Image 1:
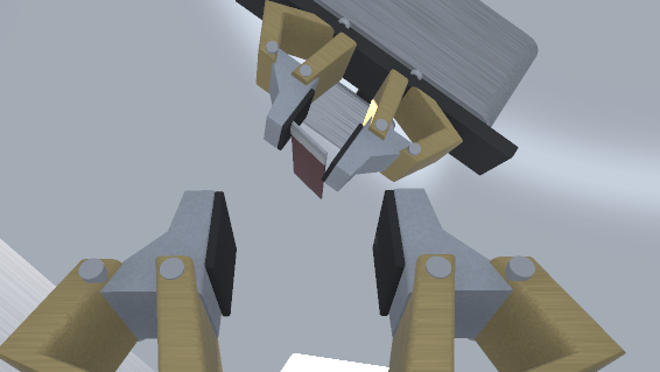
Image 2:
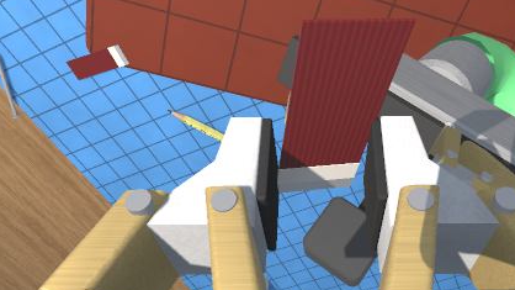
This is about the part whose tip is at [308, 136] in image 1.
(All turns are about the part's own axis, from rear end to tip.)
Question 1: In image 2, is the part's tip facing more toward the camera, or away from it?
away
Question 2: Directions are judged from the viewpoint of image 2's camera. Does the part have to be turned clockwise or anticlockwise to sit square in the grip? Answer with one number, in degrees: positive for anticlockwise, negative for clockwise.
-11.5
